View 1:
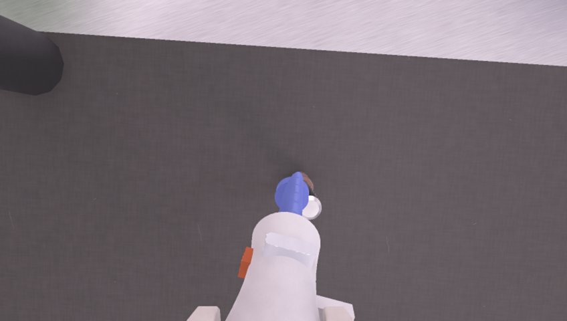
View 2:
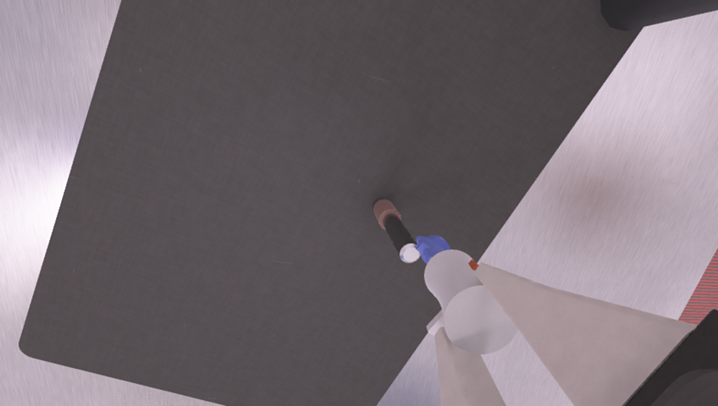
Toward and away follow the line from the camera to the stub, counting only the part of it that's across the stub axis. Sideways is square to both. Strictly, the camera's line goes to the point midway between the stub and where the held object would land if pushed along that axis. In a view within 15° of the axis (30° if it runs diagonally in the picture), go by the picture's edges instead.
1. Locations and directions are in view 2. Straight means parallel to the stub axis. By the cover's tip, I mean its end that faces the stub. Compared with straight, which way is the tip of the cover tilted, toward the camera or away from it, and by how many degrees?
Away from the camera, 14°
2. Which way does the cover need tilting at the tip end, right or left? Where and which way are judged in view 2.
Left
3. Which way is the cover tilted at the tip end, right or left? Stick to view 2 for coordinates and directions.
Right
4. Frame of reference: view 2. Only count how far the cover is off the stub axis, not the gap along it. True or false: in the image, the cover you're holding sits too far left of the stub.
False
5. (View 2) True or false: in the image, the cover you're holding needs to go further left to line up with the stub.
True
